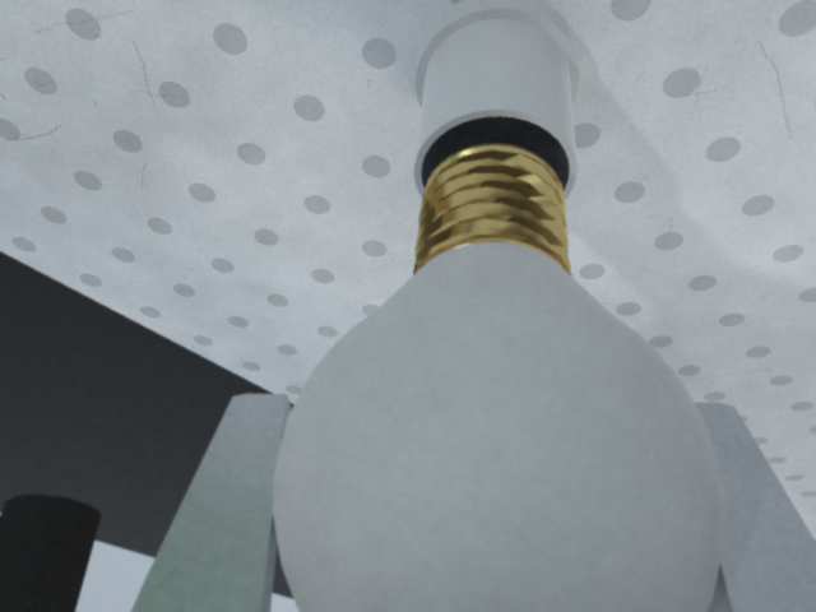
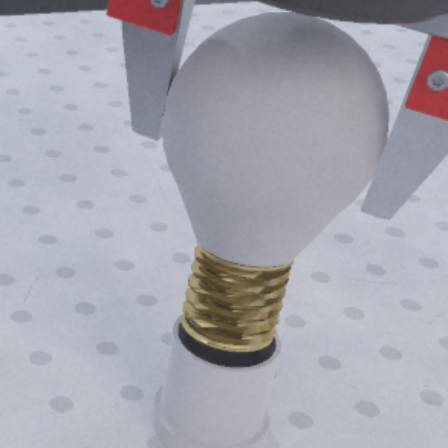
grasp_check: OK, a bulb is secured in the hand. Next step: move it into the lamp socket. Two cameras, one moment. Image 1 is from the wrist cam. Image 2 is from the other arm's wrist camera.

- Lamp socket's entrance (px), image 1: [494, 176]
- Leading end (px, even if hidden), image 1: [491, 199]
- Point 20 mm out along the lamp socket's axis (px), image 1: [492, 259]
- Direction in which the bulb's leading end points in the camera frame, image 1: [0.11, -0.75, 0.66]
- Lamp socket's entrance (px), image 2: [226, 336]
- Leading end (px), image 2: [226, 328]
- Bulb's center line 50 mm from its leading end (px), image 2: [265, 155]
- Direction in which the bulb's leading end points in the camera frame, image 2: [-0.08, 0.86, 0.50]
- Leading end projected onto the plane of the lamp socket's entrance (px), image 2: [224, 340]
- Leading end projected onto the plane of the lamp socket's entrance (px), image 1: [492, 184]
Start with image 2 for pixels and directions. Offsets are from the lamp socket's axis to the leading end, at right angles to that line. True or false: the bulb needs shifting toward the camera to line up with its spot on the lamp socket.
False
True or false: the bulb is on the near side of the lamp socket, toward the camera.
True
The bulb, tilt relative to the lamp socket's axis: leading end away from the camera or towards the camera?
Towards
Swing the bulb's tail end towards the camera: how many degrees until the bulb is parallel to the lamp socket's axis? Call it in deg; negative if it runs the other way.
7
